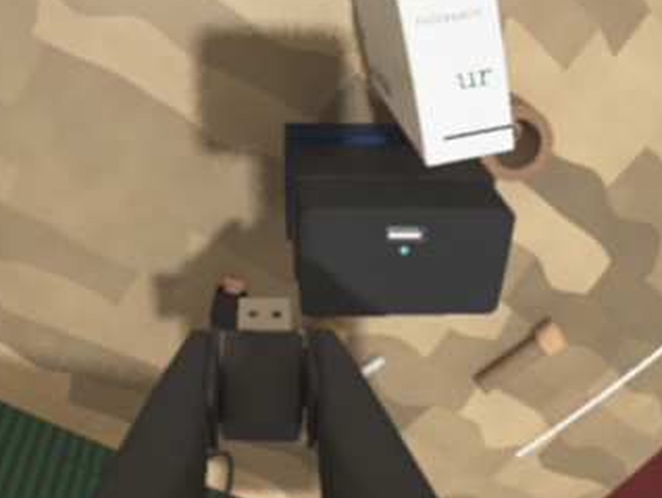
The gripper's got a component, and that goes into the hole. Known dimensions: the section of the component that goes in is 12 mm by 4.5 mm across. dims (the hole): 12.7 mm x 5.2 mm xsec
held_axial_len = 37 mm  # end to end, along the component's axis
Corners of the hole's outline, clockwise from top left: x=385, y=226, x=426, y=226, x=424, y=241, x=384, y=241
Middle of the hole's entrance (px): x=405, y=234
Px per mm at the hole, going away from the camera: 2.9
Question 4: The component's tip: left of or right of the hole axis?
Left
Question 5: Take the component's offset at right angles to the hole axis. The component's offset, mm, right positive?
-40.5 mm
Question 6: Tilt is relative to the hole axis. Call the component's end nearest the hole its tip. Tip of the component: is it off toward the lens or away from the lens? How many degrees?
Toward the lens, 9°
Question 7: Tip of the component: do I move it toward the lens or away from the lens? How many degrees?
Away from the lens, 9°
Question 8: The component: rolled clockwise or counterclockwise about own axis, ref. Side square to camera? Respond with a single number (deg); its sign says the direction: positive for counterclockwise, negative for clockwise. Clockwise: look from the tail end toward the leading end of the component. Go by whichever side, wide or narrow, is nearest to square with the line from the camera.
+2
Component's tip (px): x=265, y=304
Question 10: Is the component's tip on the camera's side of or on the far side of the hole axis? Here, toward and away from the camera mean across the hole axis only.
Camera's side
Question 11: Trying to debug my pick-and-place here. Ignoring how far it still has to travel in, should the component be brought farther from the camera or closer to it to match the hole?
Farther
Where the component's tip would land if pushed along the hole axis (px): x=263, y=222
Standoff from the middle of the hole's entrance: 43.1 mm
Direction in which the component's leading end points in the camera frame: [0.04, -0.71, 0.71]
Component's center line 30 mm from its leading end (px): x=261, y=405
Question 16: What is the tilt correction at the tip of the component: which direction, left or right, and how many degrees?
Left, 4°
